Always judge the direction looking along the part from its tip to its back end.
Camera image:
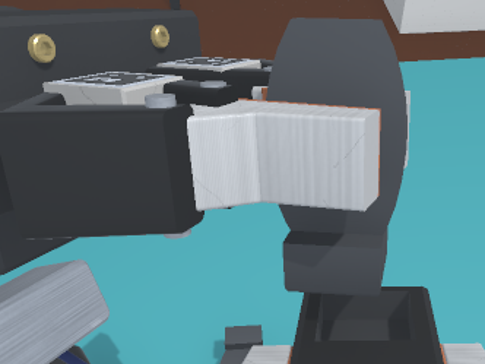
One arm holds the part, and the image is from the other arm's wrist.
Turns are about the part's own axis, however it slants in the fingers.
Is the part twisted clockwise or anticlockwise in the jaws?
Clockwise

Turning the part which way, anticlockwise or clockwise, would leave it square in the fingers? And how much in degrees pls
Anticlockwise, 12 degrees
